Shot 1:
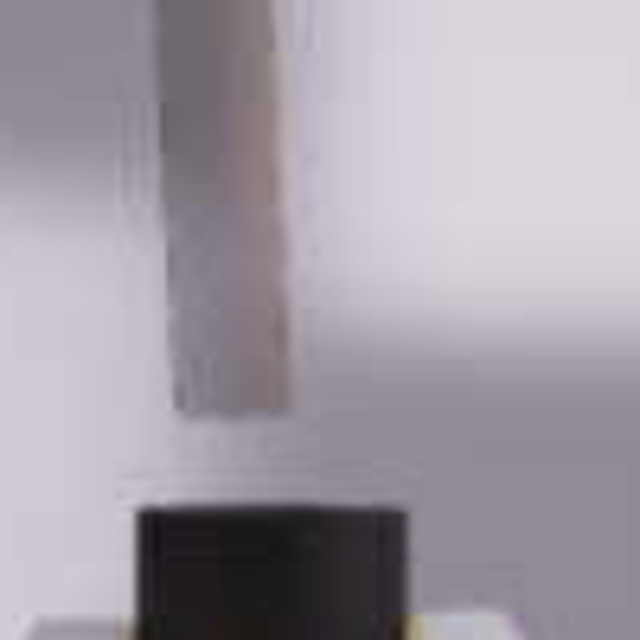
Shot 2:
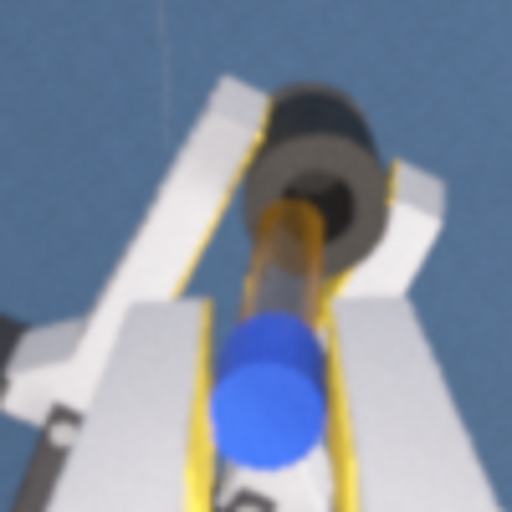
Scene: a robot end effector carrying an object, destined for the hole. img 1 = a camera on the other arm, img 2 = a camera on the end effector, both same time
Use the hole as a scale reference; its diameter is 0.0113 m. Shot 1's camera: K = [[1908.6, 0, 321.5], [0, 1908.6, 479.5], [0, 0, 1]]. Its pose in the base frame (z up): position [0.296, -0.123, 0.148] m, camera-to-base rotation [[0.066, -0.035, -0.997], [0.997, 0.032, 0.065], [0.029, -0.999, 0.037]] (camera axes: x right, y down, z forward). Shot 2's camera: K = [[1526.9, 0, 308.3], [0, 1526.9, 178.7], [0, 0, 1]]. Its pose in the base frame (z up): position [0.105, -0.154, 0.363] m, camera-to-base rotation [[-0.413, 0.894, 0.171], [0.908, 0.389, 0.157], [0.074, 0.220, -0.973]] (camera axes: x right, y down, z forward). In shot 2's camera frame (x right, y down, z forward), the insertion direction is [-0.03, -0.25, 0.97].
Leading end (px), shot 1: x=232, y=417
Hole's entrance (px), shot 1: x=272, y=506
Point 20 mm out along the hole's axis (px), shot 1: x=274, y=253
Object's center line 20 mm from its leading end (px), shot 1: x=221, y=159
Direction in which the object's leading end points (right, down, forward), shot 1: [0.04, 1.00, 0.03]
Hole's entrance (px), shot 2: x=317, y=207
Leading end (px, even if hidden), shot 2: x=290, y=229
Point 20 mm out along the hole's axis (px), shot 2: x=323, y=248
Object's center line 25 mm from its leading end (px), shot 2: x=283, y=285
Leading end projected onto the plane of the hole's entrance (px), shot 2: x=289, y=215
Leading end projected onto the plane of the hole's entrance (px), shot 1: x=232, y=506

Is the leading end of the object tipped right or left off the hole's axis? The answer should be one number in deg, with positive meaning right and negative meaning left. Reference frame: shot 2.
+3.0

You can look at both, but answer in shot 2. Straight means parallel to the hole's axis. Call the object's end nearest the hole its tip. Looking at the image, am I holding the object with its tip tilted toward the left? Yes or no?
No

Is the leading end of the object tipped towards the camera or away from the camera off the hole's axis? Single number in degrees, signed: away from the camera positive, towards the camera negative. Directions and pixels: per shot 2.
+0.6

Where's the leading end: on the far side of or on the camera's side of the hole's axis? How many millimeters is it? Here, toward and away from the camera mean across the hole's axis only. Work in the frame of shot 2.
0.7 mm to the far side

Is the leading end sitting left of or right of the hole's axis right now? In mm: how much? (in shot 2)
4.1 mm left

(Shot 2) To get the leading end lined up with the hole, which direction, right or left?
Right

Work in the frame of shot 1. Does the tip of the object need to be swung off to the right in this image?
No.

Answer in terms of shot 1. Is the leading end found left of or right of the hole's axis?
Left

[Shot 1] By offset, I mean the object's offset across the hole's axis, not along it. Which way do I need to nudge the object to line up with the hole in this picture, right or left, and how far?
Right, 3.2 mm
